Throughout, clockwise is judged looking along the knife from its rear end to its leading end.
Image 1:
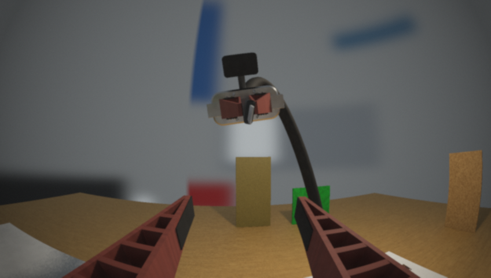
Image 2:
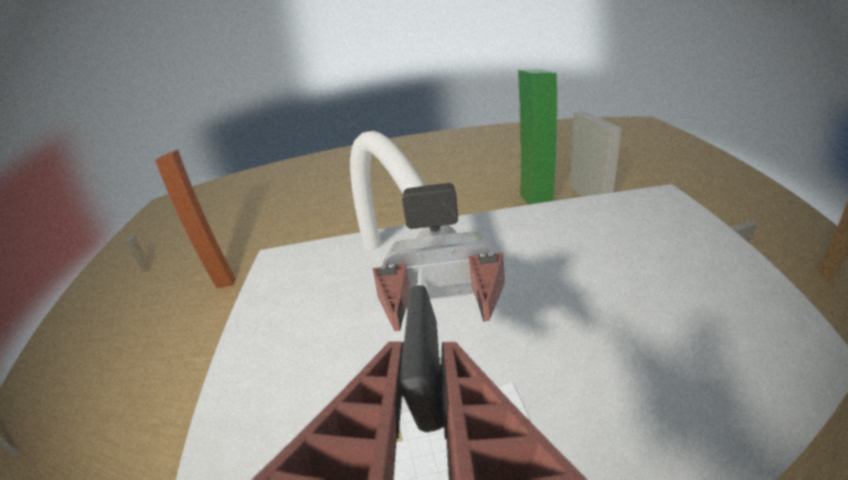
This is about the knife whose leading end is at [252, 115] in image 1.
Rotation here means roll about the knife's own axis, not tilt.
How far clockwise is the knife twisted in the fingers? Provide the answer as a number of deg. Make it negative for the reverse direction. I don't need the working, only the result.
-16.7
